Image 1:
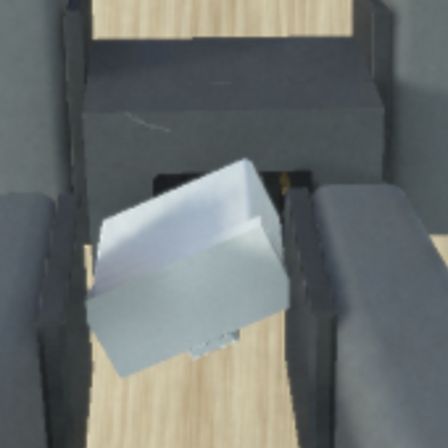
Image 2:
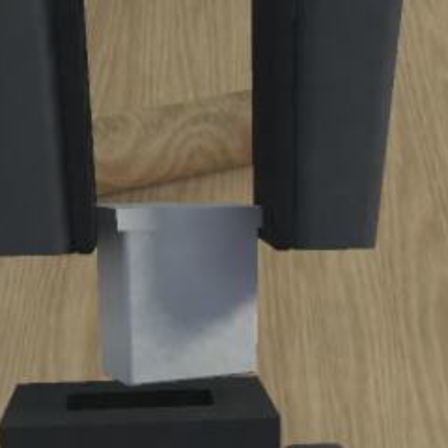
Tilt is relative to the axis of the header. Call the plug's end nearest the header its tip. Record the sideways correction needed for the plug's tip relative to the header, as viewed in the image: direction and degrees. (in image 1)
Left, 1.6°

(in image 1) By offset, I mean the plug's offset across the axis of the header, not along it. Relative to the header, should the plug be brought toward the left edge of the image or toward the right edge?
It should be brought toward the right edge.

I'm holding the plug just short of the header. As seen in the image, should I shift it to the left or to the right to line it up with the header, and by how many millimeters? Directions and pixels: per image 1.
To the right, 4.4 mm

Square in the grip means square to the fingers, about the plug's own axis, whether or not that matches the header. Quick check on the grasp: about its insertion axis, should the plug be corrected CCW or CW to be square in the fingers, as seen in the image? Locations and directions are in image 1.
CW

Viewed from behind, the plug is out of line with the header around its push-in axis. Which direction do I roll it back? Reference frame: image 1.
Clockwise
